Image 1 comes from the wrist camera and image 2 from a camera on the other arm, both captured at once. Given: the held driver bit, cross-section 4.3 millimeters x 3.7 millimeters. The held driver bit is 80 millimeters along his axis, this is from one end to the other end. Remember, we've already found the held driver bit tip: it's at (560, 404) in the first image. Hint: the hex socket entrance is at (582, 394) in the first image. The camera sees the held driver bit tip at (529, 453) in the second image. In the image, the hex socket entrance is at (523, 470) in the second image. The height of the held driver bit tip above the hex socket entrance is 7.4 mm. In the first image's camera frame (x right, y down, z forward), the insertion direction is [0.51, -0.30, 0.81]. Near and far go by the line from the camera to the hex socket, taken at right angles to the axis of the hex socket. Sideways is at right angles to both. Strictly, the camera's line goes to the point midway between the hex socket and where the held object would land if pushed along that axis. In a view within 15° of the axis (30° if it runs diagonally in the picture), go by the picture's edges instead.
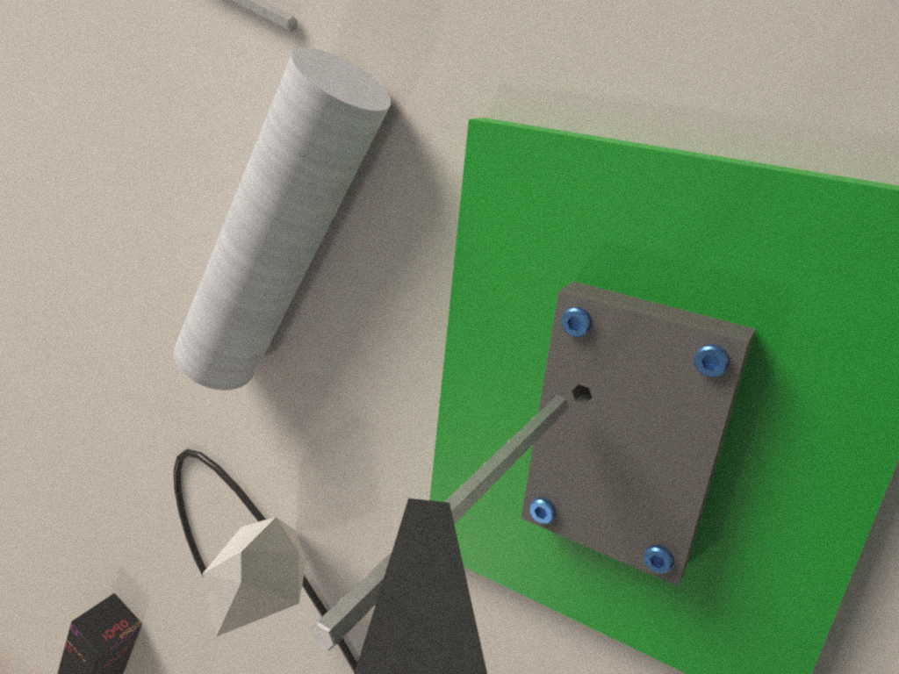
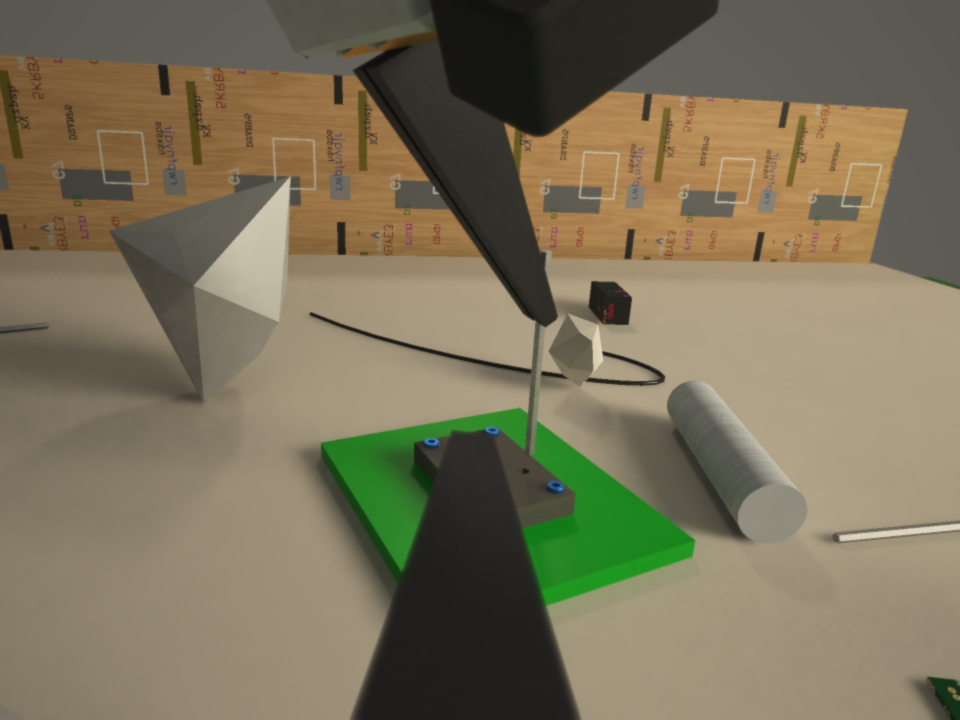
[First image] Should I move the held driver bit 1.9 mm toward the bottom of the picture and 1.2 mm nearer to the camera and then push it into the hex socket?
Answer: Not yet. Turn the held driver bit 2° anticlockwise, as seen from its back end. Then make that move, and push it straight in.
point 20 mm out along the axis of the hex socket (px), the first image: (546, 430)
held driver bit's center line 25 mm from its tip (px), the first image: (510, 453)
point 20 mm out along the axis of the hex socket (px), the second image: (527, 425)
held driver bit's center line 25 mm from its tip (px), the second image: (534, 394)
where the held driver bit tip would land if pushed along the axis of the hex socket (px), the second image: (528, 469)
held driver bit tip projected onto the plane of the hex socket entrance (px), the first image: (572, 391)
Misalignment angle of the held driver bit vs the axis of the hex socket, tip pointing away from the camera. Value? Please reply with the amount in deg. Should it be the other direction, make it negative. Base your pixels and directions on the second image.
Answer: 0
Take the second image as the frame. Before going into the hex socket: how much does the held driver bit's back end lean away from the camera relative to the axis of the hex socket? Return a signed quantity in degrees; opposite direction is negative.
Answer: 0
